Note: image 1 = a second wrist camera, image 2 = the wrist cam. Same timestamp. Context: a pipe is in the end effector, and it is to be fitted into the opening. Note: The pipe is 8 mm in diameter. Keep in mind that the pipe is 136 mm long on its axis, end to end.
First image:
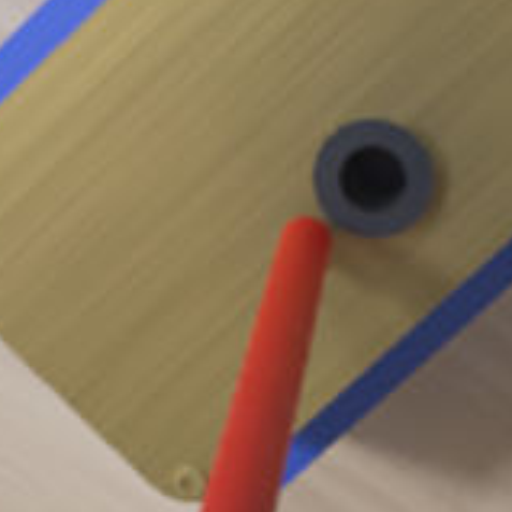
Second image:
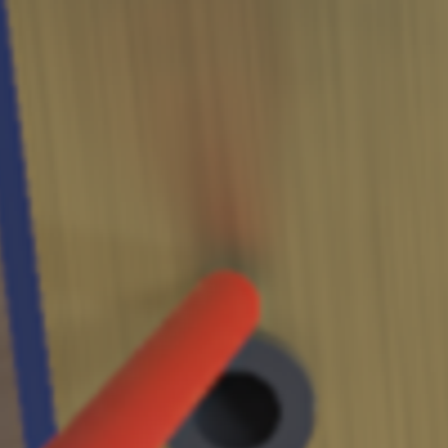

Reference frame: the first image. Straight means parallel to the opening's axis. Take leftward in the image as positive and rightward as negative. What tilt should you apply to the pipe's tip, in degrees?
-2°
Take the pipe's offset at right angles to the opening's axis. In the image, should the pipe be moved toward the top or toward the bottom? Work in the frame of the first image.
Top
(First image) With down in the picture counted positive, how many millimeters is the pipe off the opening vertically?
9.1 mm
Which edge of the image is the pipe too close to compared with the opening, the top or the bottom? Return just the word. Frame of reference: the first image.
bottom
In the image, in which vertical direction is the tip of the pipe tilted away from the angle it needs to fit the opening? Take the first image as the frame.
Up
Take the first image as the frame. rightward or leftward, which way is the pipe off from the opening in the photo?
leftward
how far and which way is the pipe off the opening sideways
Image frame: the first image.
10.2 mm left
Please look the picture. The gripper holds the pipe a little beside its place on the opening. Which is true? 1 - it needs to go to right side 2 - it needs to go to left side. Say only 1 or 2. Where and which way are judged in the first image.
1
